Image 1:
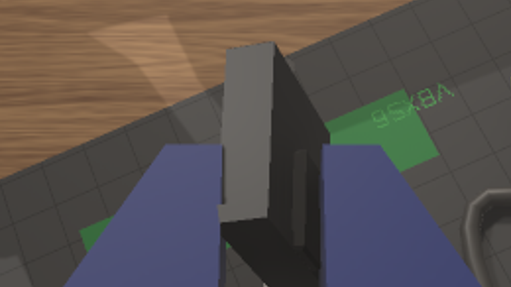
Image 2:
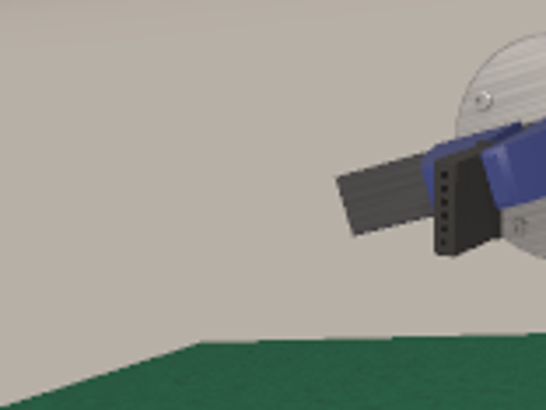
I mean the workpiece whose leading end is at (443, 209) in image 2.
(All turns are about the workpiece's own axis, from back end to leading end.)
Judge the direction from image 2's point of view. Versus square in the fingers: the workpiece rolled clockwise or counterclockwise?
clockwise
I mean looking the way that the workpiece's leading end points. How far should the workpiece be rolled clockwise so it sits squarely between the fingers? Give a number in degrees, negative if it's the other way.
19
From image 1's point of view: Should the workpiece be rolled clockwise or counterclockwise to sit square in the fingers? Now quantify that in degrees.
clockwise, 19 degrees
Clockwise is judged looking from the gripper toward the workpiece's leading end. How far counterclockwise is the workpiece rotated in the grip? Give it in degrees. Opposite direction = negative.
19
